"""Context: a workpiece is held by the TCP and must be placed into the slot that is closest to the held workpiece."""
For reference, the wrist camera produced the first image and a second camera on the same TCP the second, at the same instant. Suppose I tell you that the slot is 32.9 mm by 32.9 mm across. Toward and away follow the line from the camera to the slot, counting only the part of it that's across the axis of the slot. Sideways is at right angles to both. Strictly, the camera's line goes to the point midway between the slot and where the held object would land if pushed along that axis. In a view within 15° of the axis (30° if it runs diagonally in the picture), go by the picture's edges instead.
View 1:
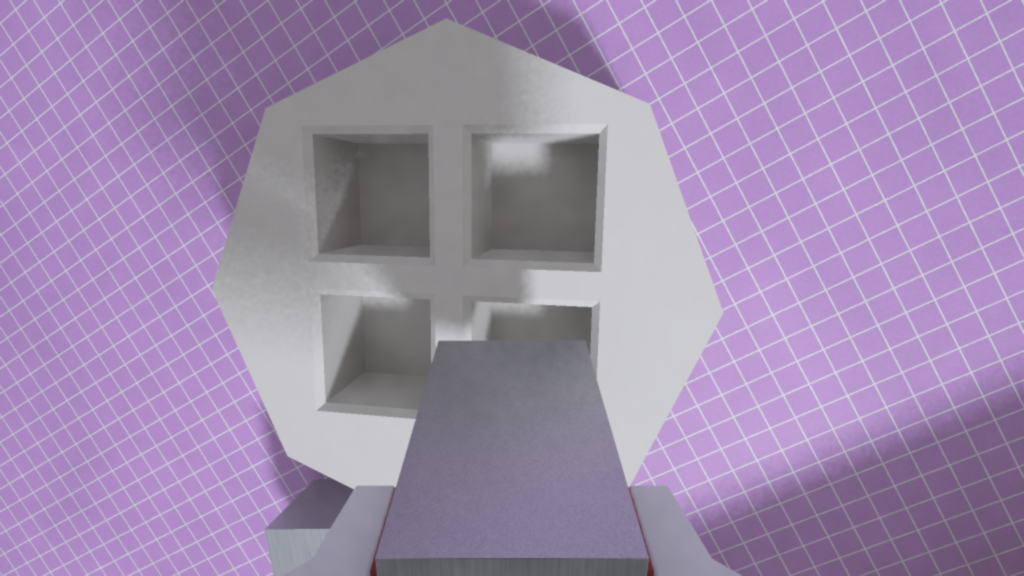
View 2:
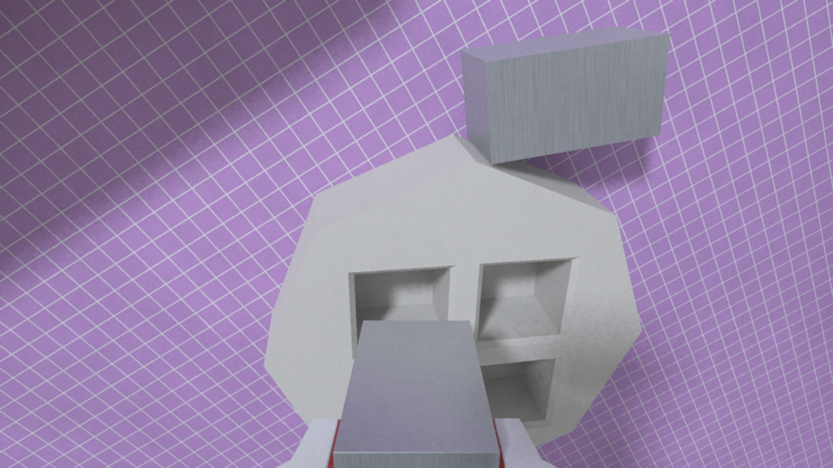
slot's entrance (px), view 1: (528, 364)
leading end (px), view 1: (512, 403)
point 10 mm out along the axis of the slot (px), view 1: (523, 376)
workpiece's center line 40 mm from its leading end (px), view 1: (512, 547)
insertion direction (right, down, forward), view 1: [0.16, -0.17, 0.97]
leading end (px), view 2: (416, 367)
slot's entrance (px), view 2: (403, 314)
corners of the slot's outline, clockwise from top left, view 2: (354, 277), (451, 270), (447, 348), (357, 356)
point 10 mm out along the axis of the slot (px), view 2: (407, 332)
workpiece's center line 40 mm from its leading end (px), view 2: (416, 460)
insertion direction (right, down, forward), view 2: [-0.16, -0.44, 0.89]
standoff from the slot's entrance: 28 mm
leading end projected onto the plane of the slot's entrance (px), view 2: (403, 314)
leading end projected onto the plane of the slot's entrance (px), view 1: (528, 364)

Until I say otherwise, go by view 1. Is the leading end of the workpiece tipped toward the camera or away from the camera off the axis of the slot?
toward

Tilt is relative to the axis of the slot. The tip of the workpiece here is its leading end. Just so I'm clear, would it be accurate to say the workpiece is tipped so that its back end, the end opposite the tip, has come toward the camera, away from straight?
No

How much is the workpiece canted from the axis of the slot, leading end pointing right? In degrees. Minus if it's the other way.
-12

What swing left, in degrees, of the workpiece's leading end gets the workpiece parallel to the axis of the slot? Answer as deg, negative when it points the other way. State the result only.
-12

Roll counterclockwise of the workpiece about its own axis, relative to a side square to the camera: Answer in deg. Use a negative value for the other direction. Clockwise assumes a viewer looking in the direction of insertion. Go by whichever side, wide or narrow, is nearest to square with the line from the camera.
0
